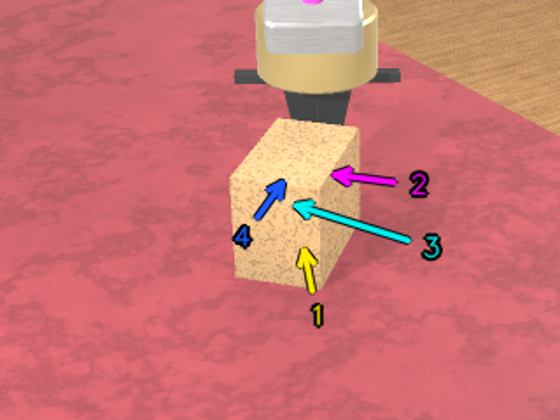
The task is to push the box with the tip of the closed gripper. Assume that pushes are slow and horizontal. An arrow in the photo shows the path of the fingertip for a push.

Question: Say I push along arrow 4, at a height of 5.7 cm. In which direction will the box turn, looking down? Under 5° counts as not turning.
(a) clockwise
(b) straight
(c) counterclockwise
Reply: b
